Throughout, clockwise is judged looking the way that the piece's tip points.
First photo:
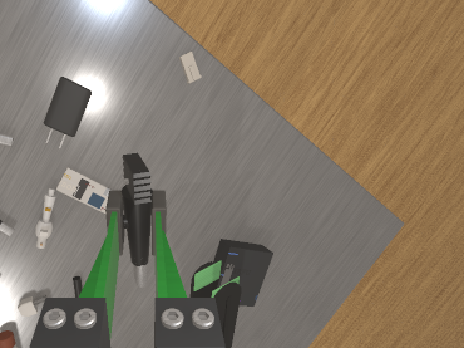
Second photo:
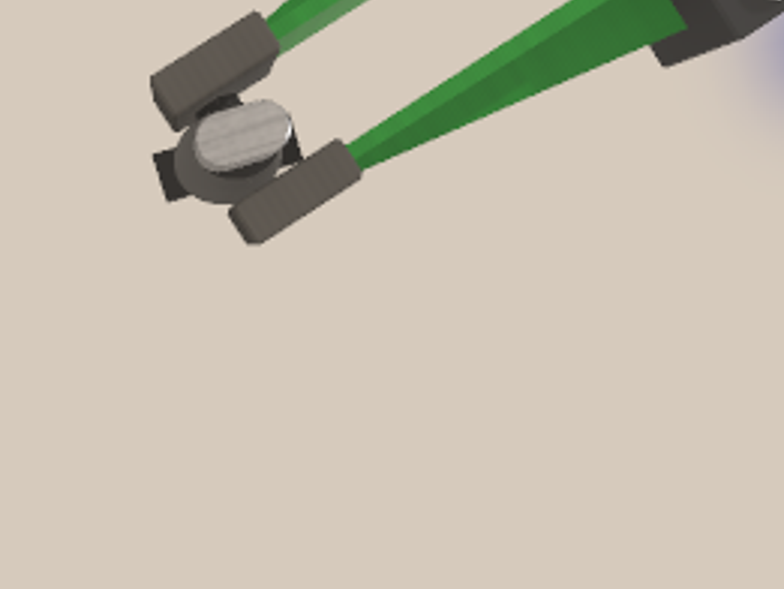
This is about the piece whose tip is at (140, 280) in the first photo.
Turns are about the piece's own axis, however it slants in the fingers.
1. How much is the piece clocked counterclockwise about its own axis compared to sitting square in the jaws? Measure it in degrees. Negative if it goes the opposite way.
16
